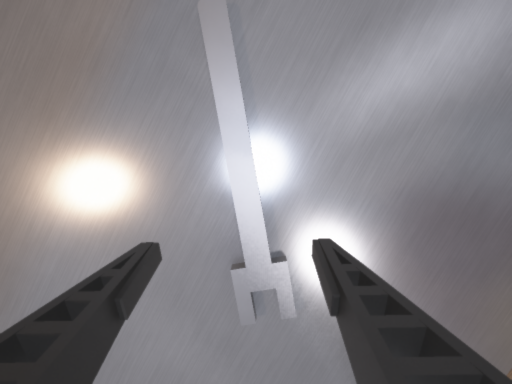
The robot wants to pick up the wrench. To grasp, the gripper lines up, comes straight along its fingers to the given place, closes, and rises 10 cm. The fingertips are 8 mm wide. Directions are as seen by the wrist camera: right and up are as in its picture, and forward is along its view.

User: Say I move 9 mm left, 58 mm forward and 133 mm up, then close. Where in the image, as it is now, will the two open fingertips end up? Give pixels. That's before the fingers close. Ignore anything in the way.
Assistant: (182, 7) and (275, 3)

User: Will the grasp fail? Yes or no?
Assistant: Yes

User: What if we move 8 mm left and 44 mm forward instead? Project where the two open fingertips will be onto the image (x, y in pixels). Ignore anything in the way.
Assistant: (176, 232) and (279, 229)

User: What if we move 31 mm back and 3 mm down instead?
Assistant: (116, 291) and (337, 287)

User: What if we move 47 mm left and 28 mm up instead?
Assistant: (36, 176) and (185, 172)

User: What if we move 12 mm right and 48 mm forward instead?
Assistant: (214, 231) and (314, 228)

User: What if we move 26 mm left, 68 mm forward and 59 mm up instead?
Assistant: (160, 134) and (247, 131)

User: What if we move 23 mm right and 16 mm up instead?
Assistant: (223, 206) and (374, 202)

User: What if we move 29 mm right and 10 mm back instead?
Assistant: (235, 257) and (404, 253)

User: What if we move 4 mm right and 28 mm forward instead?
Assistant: (191, 237) and (307, 234)
